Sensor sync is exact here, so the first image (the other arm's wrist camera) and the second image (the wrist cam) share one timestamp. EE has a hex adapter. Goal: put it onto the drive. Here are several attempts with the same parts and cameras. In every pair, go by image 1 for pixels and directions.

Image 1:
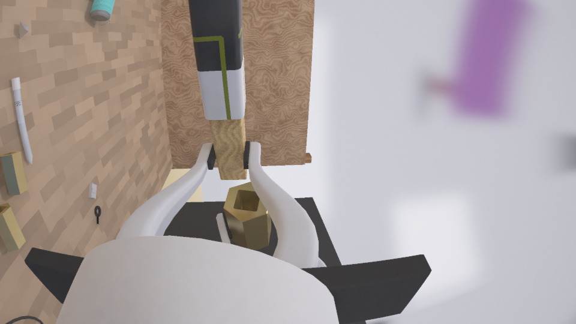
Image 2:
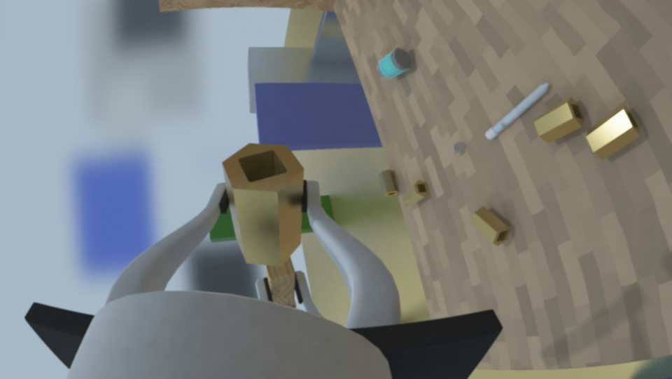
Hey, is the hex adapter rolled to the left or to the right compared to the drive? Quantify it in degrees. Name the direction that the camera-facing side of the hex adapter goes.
Left, 10°

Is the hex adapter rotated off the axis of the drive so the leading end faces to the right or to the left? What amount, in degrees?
Left, 1°

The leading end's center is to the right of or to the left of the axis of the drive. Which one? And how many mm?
Right, 4.5 mm

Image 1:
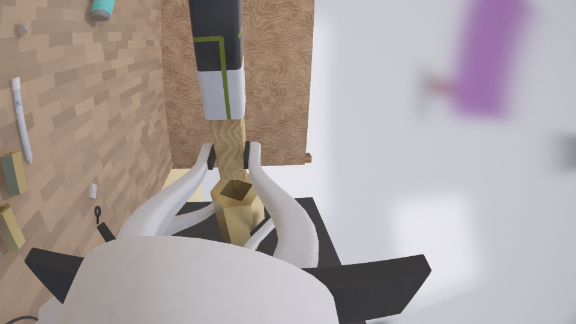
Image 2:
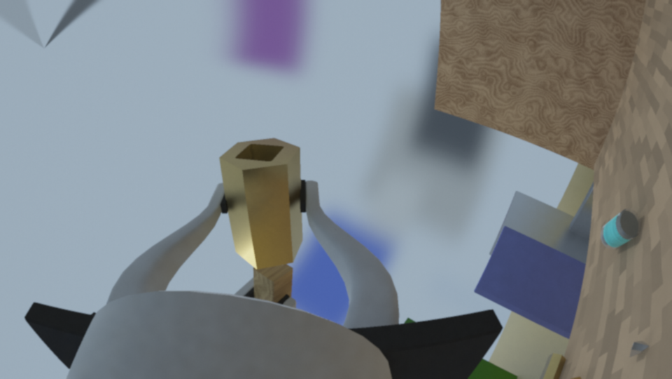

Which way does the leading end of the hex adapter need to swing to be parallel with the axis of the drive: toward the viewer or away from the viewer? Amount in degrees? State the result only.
Toward, 8°

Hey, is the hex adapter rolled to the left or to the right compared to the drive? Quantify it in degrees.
Left, 25°

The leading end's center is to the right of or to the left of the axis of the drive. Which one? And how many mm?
Left, 0.6 mm

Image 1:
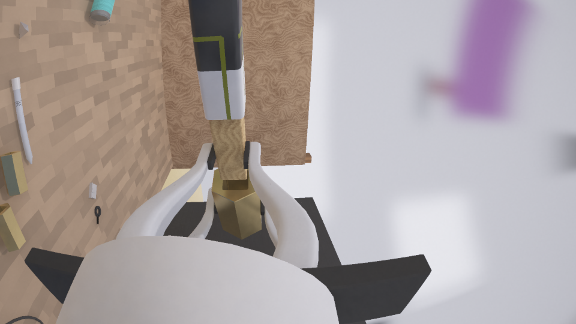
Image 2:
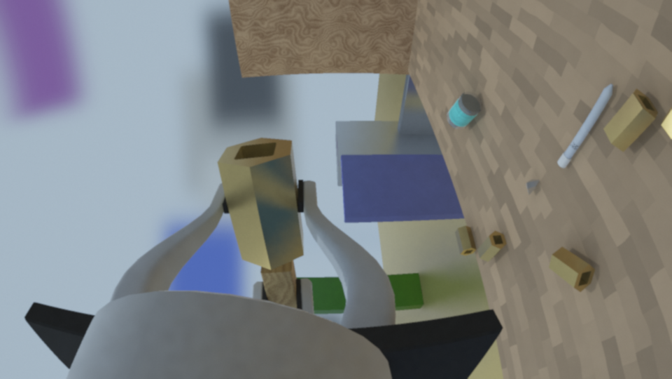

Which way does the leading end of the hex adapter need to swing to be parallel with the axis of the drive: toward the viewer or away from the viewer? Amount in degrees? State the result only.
0°

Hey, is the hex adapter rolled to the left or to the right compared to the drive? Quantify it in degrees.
0°

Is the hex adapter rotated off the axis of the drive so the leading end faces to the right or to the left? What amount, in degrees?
0°

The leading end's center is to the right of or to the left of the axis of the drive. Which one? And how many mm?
Left, 0.1 mm
